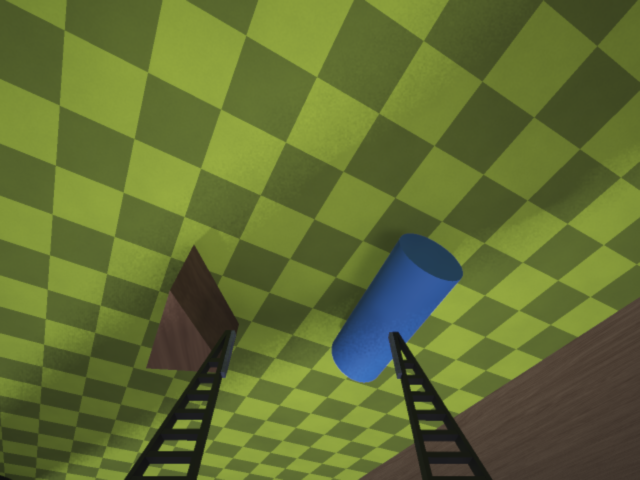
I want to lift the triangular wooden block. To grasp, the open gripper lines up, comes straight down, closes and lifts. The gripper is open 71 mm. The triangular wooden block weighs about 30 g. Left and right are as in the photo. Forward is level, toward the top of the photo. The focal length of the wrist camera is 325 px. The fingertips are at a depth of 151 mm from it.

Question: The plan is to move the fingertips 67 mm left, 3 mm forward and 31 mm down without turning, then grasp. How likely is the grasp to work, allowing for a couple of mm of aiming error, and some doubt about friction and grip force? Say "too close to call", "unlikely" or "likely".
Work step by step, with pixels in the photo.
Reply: Open fingertips: [121, 282] and [254, 284]
Their height above the table: 13 mm
Way in: clear.
The fingers overlap it by 22 mm from their tips.
Width at the pads: 12 mm
Once gripped, the pads press on it about 20° from head-on.
Weight: about 30 g
Center of mass: [192, 321], 25 mm horizontally from the middle of where it's gripped
The pads can hold that.
Answer: likely

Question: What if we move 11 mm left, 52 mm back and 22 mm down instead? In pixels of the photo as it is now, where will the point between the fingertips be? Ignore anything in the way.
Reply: [296, 359]

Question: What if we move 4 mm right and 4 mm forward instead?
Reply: [321, 328]

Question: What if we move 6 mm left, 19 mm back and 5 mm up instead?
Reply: [300, 366]

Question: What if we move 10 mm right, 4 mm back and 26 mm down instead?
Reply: [332, 299]
